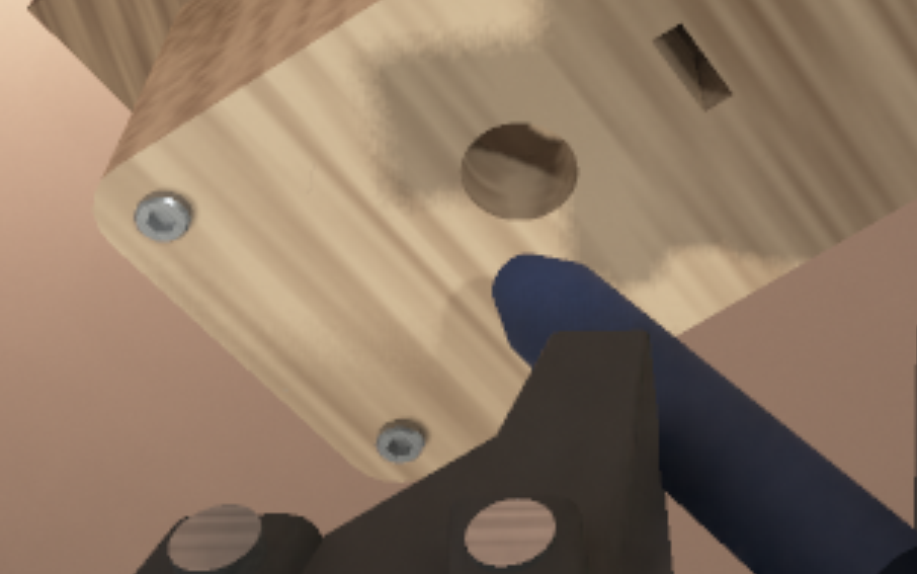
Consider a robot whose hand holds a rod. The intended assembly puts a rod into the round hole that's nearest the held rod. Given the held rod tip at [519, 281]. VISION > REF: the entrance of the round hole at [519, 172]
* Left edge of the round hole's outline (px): [460, 172]
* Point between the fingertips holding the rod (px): [788, 463]
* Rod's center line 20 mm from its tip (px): [669, 411]
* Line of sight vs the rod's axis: 43°
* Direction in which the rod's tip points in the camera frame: [-0.64, -0.37, 0.68]
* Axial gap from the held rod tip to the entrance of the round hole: 12 mm
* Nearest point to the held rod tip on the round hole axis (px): [518, 253]
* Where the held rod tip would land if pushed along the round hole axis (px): [520, 199]

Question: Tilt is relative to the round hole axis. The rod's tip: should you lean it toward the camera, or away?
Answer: toward

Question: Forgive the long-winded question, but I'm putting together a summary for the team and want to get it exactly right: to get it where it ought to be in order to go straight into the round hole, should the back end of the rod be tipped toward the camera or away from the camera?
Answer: Away

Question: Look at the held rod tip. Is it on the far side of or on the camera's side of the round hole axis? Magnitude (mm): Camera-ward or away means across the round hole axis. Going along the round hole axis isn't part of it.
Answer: 3 mm to the far side

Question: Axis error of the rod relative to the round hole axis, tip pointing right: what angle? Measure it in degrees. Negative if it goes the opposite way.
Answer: -31

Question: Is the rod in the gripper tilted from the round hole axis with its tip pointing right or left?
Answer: Left
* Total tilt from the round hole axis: 32°
